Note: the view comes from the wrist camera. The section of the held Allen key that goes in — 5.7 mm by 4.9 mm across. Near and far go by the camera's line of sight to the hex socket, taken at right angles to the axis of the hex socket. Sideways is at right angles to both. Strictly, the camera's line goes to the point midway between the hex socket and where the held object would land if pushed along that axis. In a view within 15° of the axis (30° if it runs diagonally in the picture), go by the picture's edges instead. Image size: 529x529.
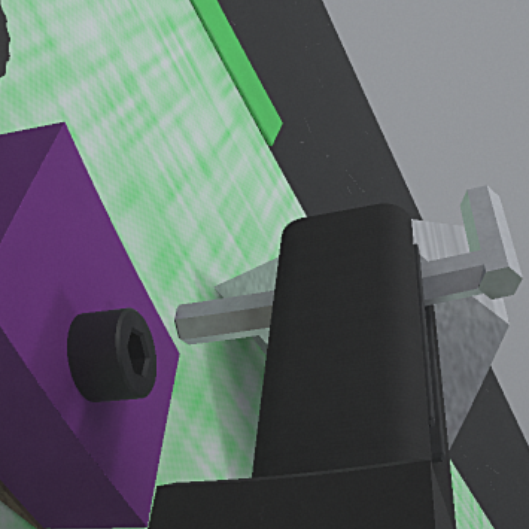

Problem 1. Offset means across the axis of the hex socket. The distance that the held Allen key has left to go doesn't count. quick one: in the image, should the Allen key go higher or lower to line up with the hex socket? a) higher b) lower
b
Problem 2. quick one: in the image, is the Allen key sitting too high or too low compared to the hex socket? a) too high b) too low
a
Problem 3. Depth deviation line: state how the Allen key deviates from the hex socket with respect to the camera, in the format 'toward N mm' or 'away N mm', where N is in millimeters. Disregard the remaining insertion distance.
toward 2.6 mm
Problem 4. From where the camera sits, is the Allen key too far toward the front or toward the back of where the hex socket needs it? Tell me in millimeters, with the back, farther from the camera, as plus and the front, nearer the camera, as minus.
-2.6 mm
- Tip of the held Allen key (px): (181, 325)
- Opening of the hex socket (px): (138, 352)
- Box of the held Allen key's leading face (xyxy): [173, 305, 188, 344]
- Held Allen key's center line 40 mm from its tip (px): (483, 271)
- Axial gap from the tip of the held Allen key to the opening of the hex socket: 7.9 mm
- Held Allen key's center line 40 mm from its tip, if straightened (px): (483, 271)
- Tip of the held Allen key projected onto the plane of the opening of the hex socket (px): (127, 331)
